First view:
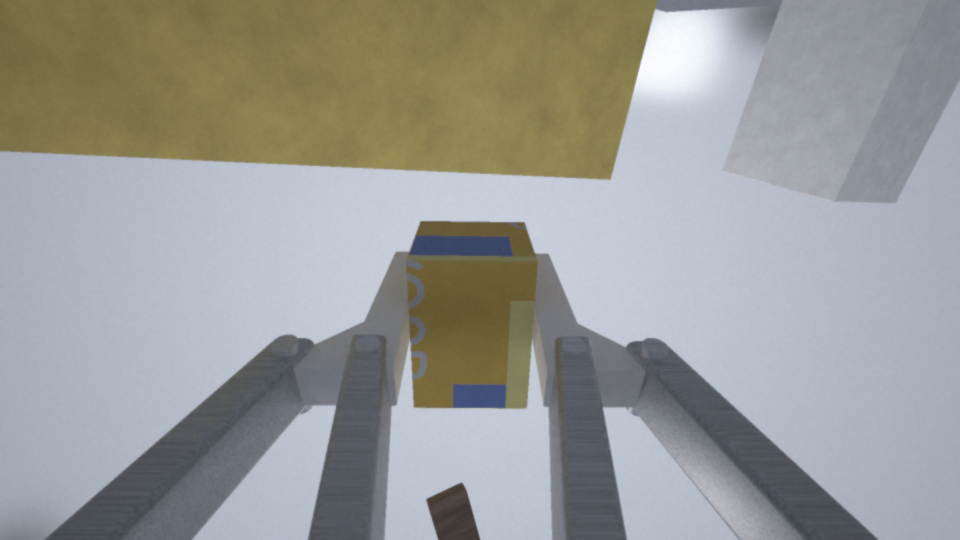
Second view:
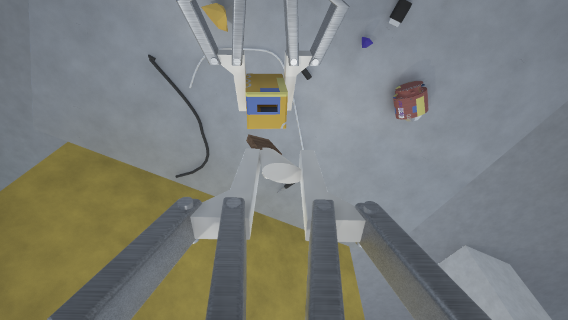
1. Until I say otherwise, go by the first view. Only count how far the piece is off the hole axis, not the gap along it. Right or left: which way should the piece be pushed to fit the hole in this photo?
It should be pushed to the right.
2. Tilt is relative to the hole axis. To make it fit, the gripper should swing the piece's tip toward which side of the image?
Right
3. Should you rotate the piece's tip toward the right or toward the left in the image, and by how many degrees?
Toward the right, 14°
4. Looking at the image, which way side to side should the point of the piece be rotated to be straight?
Right
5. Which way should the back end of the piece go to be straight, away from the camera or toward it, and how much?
Away from the camera, 11 degrees.
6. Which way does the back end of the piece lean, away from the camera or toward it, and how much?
Toward the camera, 11 degrees.
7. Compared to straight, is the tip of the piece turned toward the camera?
No
